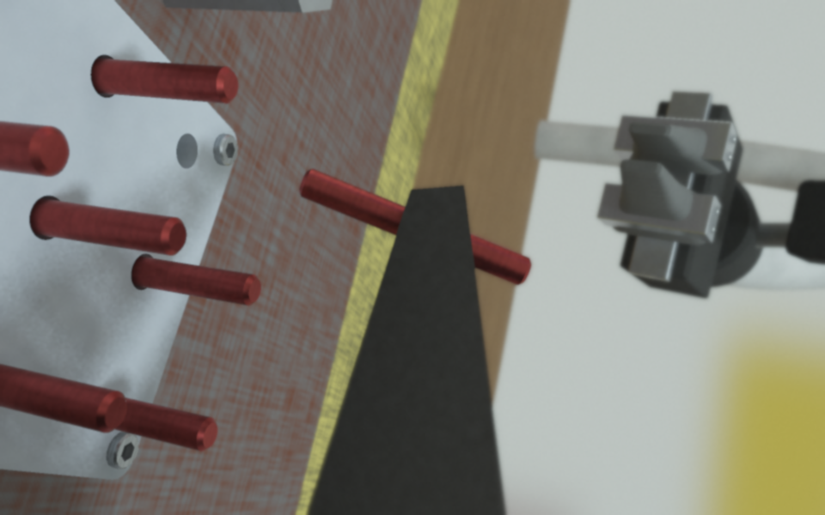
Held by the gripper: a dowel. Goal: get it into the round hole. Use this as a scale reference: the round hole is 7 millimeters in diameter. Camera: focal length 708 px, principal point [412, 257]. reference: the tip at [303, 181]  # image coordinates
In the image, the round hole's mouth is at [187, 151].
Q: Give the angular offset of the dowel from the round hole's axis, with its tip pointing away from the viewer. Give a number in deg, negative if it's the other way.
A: -18
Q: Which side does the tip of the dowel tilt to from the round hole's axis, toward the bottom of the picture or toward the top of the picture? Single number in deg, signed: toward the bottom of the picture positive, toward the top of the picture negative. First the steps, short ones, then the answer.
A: Tip at [303, 181]
30 mm back along its center line: [454, 243]
If it were straight, that would be at [462, 199]
The difference has a component of 46.9 px toward the bottom of the picture
At about 5.64 px/mm, that's 46.9 / 5.64 = 8.3 mm
Its rear end leans asin(8.3 / 30) = 16° that way, so its tip points toward the top of the picture
Answer: -16
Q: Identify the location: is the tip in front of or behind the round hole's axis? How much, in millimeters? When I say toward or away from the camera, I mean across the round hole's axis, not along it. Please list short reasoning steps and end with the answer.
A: Tip at [303, 181], round hole at [187, 151]
Gap along the axis ≈ 27.4 mm
Pushed straight in, it lands at [176, 166]
Its miss has a component of 9.6 px toward the viewer
Scale that way ≈ 3.15 px/mm
Offset = 9.6 / 3.15 = 3.0 mm
Answer: 3.0 mm in front
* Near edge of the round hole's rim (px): [176, 149]
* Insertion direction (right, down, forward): [-0.95, -0.13, 0.29]
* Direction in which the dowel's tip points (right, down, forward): [-0.92, -0.38, -0.03]
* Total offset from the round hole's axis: 4.5 mm
